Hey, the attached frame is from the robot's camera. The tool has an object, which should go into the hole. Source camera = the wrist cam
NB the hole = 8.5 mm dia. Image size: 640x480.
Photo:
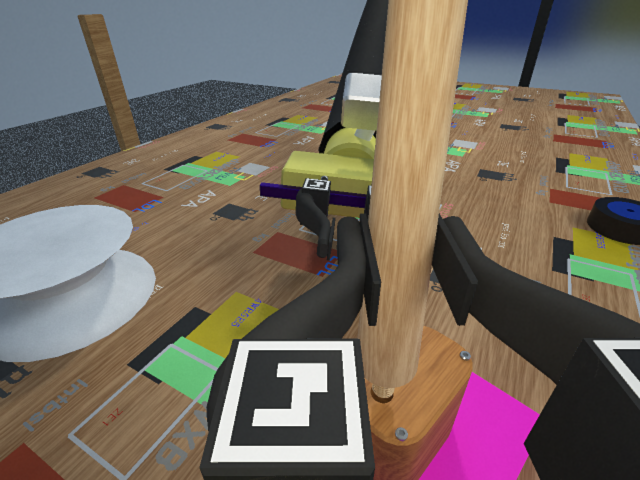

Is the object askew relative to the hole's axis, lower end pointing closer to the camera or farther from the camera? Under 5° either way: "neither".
neither
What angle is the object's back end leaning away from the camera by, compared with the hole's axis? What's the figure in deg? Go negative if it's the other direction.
-2.6
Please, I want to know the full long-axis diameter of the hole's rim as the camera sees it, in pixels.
24
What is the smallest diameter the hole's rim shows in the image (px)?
20
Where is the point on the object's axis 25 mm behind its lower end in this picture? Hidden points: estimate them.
[388, 343]
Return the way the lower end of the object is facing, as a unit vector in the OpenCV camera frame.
[0.04, 0.81, 0.59]
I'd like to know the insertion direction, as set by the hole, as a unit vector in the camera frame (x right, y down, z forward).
[0.01, 0.83, 0.55]
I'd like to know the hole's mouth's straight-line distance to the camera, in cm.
14.7 cm
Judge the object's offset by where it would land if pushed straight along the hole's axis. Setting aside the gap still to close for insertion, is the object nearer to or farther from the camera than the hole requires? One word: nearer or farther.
nearer
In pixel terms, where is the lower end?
[383, 388]
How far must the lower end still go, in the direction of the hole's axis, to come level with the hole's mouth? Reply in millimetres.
5 mm
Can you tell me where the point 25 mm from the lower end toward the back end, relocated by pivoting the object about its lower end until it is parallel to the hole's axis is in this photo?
[389, 341]
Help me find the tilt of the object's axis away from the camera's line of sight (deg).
32.4
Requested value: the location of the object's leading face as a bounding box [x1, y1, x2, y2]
[372, 378, 394, 398]
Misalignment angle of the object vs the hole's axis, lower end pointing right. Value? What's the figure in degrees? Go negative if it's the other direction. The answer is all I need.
+0.9
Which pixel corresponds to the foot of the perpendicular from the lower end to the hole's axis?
[383, 384]
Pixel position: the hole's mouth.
[382, 392]
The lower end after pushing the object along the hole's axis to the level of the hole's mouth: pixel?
[381, 397]
